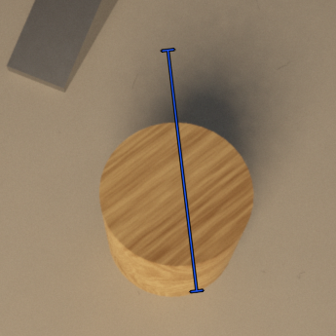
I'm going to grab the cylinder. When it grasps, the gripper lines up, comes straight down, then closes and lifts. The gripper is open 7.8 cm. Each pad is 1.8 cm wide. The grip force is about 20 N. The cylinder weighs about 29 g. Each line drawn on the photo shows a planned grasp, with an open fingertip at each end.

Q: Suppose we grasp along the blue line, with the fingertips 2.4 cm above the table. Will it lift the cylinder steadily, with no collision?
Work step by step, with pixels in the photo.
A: Open fingertips: (167, 50) and (196, 291)
Way in: clear.
The fingers overlap it by 1.3 cm from their tips.
Width at the pads: 4.0 cm
Once gripped, the pads press on it head-on.
Weight: about 29 g
Center of mass: (173, 214), 0.4 cm horizontally from the middle of where it's gripped
The pads can hold that.
Answer: Yes
